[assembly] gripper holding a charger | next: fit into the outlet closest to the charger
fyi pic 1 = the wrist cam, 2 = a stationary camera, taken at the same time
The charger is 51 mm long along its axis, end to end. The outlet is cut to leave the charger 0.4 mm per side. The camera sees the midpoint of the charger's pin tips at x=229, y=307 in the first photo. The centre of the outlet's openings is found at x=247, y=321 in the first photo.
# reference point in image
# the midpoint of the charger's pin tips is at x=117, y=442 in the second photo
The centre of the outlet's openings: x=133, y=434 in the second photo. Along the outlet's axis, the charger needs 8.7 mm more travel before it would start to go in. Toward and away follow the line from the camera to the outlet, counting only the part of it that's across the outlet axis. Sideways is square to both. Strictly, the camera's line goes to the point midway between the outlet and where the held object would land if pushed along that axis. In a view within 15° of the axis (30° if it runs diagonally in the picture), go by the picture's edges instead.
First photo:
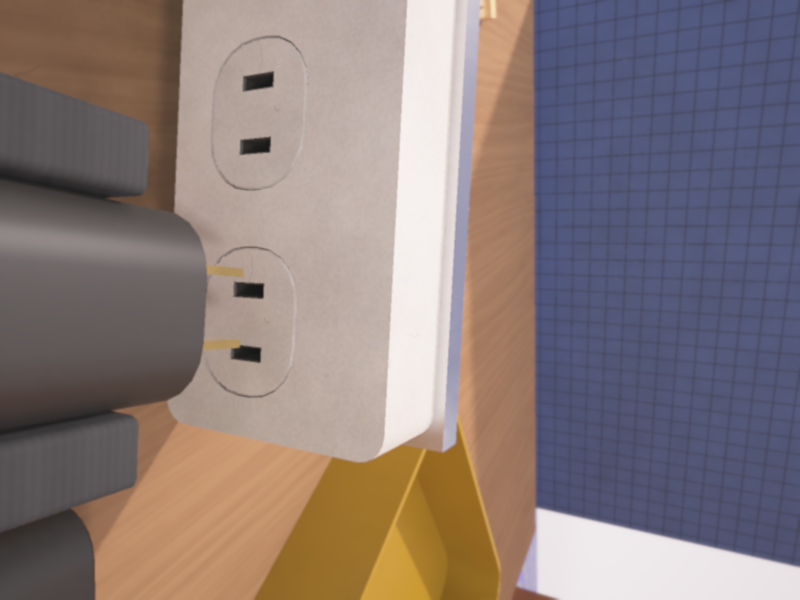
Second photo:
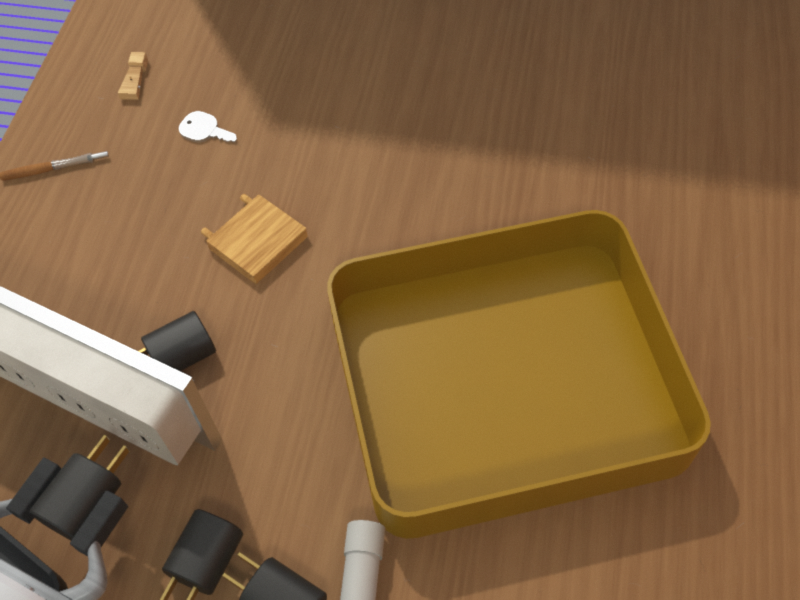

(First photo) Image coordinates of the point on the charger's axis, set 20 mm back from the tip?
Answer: x=135, y=305

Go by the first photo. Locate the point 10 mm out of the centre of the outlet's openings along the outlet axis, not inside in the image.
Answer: x=209, y=323

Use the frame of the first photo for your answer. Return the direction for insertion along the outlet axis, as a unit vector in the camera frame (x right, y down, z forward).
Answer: [0.45, 0.00, 0.90]

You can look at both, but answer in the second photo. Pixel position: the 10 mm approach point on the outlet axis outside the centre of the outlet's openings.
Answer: x=122, y=450

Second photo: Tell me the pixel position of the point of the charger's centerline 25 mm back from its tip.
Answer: x=86, y=483

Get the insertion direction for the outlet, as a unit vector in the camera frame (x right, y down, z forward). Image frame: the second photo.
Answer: [0.45, -0.77, 0.45]

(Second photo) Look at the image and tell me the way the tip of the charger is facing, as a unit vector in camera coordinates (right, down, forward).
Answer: [0.47, -0.75, 0.47]

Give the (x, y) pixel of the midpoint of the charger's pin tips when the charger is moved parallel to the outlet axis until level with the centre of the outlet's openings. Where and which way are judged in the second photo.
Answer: x=127, y=428

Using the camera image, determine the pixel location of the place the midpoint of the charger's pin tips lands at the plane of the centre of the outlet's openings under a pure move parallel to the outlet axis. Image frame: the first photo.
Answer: x=261, y=306

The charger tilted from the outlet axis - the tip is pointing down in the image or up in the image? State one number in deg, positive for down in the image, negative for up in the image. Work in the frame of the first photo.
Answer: 1

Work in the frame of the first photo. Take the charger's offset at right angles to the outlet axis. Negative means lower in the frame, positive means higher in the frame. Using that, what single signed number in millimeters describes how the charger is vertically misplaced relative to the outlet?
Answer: +2.9 mm

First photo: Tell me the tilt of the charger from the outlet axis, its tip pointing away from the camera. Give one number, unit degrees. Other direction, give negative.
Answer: 1

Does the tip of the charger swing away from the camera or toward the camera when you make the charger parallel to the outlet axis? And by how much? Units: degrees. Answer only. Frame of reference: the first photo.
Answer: 1° toward

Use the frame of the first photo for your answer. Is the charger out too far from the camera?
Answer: No

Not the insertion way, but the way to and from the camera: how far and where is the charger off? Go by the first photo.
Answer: 3.8 mm too close to the camera

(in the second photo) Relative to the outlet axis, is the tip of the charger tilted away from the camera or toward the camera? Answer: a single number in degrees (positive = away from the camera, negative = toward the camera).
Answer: 1

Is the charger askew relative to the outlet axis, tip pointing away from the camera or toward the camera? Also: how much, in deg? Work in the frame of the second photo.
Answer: 1° away
